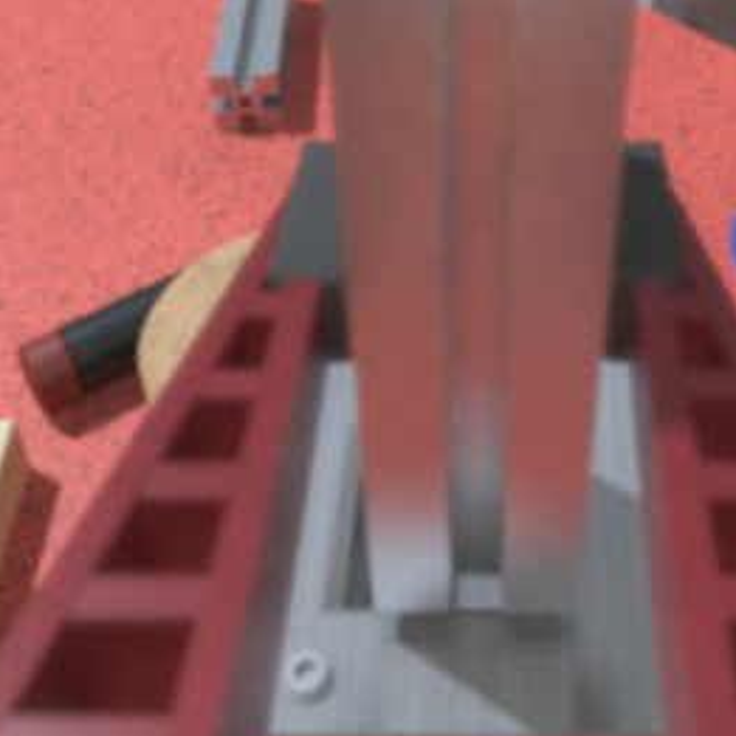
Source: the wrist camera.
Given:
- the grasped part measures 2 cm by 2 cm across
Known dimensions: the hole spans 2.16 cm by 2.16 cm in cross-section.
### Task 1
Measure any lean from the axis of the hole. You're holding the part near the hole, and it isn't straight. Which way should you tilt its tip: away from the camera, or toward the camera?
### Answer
toward
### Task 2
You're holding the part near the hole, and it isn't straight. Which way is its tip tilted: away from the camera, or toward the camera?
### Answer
away
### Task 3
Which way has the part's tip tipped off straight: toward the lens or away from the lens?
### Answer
Away from the lens, by 3°.
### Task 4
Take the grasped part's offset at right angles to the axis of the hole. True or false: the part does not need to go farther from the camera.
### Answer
False
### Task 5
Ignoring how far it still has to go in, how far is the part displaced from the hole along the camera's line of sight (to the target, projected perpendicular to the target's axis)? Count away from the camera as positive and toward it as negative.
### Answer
-4.2 mm
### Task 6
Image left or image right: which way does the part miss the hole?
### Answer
Image right
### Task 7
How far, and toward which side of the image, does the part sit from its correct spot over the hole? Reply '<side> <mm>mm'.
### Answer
right 2.9mm
